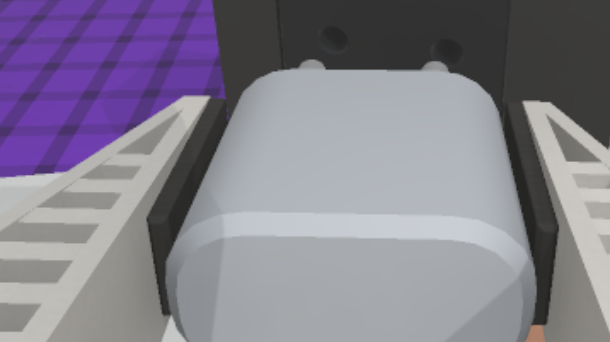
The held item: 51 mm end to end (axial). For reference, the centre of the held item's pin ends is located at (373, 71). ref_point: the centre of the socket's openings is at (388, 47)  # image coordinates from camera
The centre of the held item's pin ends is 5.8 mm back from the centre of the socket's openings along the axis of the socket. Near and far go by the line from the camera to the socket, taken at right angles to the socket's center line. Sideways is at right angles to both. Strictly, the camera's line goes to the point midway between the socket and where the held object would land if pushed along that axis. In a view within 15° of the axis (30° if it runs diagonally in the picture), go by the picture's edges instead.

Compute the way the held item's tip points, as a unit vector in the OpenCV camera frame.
[0.03, -0.41, 0.91]
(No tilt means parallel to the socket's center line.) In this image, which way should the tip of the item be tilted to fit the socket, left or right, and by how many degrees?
Right, 10 degrees
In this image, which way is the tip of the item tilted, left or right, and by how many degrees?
Left, 10 degrees
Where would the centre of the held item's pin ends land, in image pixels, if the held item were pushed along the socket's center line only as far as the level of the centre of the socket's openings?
(383, 54)
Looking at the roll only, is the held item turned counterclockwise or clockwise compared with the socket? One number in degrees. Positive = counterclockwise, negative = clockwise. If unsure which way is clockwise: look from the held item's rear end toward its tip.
0
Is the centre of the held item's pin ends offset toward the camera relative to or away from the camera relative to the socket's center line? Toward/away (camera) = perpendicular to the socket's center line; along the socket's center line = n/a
Away
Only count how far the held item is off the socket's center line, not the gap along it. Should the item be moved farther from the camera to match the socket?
No
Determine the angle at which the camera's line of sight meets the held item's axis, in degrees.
26 deg
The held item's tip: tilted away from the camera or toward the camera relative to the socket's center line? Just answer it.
Away
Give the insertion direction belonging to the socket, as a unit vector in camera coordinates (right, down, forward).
[0.26, -0.47, 0.85]
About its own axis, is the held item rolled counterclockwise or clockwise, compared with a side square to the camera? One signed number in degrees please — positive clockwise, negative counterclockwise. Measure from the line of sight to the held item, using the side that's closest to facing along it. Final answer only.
-6
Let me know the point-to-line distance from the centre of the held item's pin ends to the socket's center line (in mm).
1.7 mm
